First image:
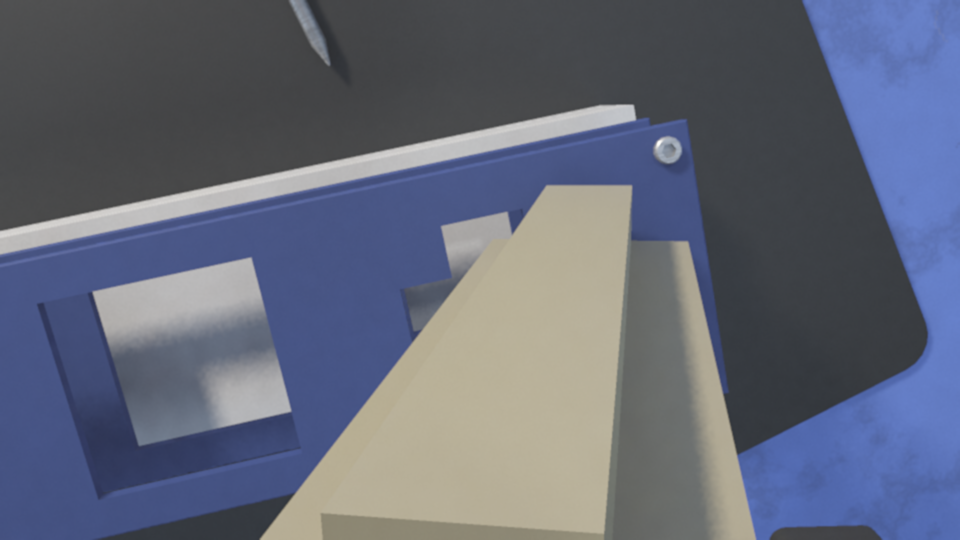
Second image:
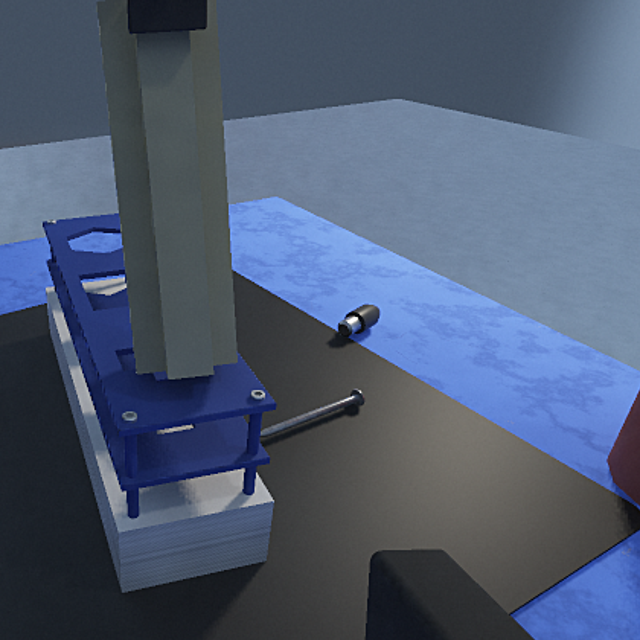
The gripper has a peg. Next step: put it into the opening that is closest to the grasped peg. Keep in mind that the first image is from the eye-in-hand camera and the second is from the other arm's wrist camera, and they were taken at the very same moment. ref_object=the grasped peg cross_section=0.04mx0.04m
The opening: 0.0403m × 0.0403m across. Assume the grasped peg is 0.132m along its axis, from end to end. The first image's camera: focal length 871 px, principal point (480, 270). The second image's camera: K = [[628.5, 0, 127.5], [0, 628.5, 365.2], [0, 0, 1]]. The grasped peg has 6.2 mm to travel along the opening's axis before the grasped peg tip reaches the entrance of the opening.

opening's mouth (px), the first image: (500, 308)
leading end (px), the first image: (588, 280)
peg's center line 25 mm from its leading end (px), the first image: (580, 315)
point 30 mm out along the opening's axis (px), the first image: (520, 345)
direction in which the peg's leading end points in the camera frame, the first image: [0.18, -0.25, 0.95]
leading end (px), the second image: (184, 362)
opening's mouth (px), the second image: (164, 353)
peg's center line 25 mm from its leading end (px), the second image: (179, 302)
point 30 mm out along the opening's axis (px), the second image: (164, 291)
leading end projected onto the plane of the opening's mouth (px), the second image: (184, 375)
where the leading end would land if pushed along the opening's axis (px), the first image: (582, 274)
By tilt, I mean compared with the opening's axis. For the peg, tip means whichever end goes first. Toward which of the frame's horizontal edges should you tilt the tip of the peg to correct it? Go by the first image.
Toward the bottom edge
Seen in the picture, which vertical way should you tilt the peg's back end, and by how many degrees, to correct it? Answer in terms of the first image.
Up, 4°
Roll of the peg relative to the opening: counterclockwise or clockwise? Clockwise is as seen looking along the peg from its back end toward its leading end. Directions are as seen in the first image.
clockwise
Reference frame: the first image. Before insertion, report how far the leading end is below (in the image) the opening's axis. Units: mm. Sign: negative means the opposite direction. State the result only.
-7.0
